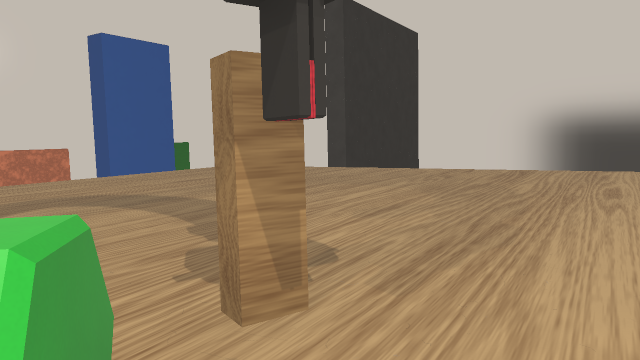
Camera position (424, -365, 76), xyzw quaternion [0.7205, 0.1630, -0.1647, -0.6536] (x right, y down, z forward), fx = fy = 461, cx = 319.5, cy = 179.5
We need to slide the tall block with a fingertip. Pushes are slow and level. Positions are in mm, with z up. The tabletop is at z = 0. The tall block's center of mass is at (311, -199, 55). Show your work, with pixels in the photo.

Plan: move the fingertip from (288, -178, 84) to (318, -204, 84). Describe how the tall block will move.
Center of mass: (260, 187)
Path: (242, 122) to (264, 118)
The push is 84 mm up, and the edge of the base is 12 mm past the center of mass.
Tipping takes table friction over about 0.1, and most tables have more.
Answer: It starts to tip over.
